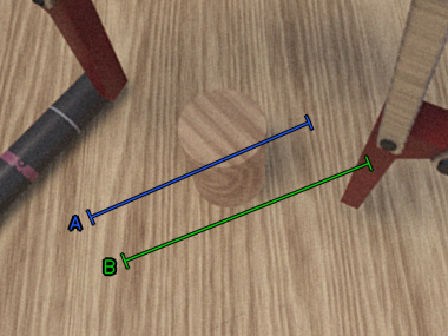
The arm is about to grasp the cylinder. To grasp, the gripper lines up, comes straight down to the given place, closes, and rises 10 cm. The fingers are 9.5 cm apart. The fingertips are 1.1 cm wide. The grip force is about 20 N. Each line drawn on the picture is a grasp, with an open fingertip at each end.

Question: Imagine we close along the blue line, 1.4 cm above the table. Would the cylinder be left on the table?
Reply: No.
